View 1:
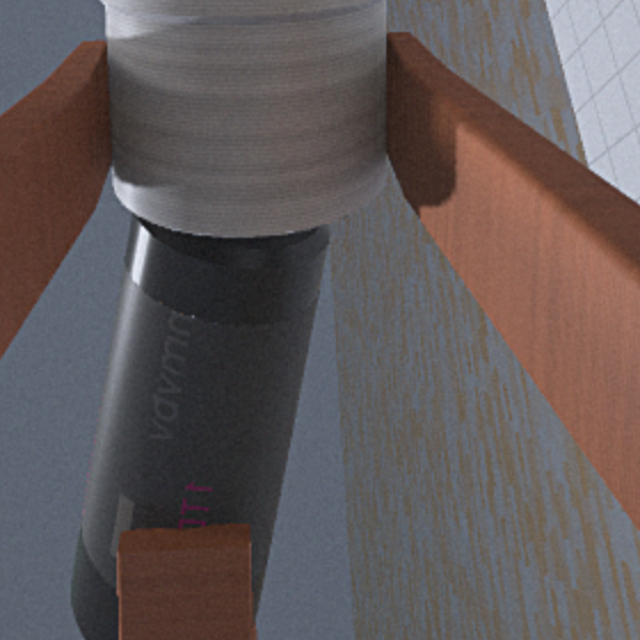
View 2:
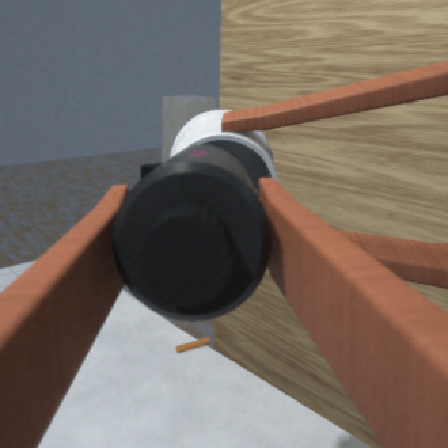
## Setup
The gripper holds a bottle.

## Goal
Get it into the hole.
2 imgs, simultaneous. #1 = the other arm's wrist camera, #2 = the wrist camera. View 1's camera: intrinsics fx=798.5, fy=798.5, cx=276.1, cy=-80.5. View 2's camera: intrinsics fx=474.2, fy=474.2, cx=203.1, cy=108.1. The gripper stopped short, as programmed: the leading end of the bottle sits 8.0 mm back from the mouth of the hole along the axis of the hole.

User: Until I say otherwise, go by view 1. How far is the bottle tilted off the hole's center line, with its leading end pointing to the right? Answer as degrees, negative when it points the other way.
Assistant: 11
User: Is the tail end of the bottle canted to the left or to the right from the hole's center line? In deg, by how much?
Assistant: left, 11 degrees
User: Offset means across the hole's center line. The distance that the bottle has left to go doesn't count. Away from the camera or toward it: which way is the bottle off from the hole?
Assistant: away
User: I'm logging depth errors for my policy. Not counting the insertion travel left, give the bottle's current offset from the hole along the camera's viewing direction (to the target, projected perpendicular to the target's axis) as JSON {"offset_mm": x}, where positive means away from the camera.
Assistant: {"offset_mm": 6.1}
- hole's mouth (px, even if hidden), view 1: (250,171)
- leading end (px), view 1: (234,202)
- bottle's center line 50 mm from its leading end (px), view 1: (186,475)
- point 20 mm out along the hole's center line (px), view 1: (253,290)
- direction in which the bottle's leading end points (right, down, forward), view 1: [0.17, -0.98, -0.10]
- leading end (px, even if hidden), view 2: (204,190)
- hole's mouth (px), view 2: (221,189)
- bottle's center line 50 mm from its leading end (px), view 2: (196,220)
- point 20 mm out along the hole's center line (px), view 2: (222,210)
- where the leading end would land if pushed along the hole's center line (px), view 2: (205,183)
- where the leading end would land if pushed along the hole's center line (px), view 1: (233,156)
